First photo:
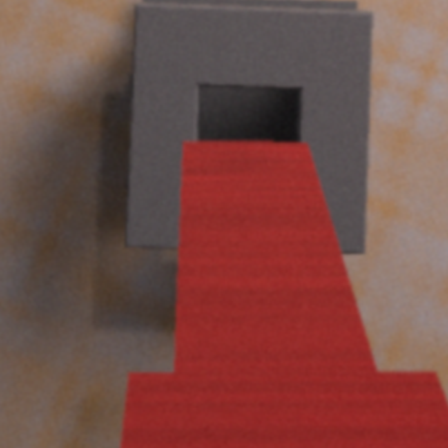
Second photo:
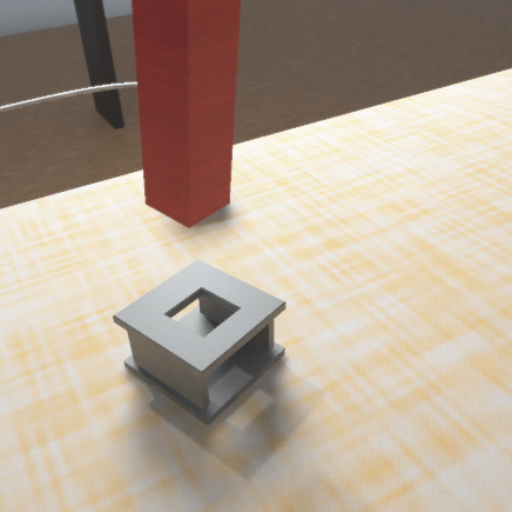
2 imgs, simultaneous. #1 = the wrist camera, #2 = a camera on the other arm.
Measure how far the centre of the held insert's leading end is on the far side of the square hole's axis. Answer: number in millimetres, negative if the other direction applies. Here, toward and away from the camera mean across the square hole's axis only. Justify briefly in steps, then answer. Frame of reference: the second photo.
Tip at (187, 203), square hole at (202, 311)
Gap along the axis ≈ 41.5 mm
Pushed straight in, it lands at (199, 313)
Its miss has a component of 2.3 px towards the camera
Scale that way ≈ 1.95 px/mm
Offset = 2.3 / 1.95 = 1.2 mm
So: -1.2

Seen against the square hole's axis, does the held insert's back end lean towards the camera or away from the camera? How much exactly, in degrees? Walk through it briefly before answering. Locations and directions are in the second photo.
If it were straight, the held insert would be seen about 61° from end-on
It's seen about 57° from end-on
Its back end leans 61 - 57 = 4° towards the camera, so its tip points away from the camera
So: towards, 4°

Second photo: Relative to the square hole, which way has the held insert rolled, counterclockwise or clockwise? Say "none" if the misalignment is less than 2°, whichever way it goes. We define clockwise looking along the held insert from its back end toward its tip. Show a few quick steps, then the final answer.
Across its tip, its midline runs from (166, 192) to (210, 215)
Matched to the square hole, that would run from (167, 192) to (209, 215)
So it's rolled about 1° counterclockwise
So: none

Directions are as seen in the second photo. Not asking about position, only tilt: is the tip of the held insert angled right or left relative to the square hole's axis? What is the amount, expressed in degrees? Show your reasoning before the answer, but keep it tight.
Tip at (187, 203)
50 mm back along its center line: (186, 11)
If it were straight, that would be at (166, 9)
The difference has a component of 19.4 px right
At about 4.45 px/mm, that's 19.4 / 4.45 = 4.4 mm
Its back end leans asin(4.4 / 50) = 5° that way, so its tip points left
So: left, 5°
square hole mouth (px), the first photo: (247, 139)
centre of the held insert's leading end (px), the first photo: (243, 203)
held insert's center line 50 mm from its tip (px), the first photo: (265, 400)
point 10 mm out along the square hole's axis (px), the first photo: (248, 152)
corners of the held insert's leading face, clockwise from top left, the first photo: (182, 141), (307, 142), (304, 264), (180, 264)
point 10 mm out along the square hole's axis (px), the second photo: (200, 287)
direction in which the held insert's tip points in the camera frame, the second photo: [-0.04, 0.73, 0.68]
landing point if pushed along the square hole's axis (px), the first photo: (238, 140)

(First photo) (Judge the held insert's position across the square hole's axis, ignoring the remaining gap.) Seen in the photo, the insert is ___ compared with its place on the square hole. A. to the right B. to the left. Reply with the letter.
B

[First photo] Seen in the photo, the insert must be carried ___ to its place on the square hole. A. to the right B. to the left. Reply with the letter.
A
